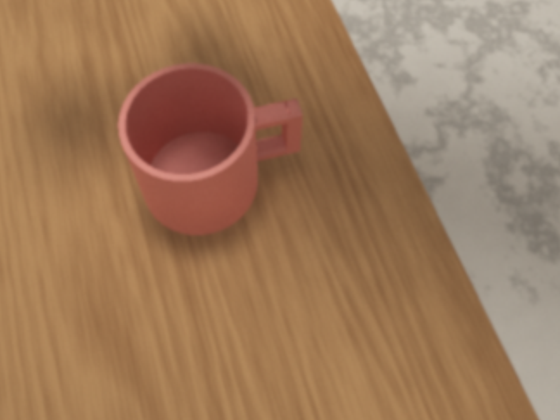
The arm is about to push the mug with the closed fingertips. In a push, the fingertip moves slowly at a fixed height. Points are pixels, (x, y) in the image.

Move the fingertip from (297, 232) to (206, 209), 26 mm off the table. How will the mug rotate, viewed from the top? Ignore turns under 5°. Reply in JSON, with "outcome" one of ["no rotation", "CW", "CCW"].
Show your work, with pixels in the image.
In the image, it goes mostly left.
The center of mass is at (205, 154). Projected to the push's height, it's at (206, 160).
The push's line passes below the center of mass.
Pushing left, below the center of mass, turns it clockwise.
Answer: {"outcome": "CW"}
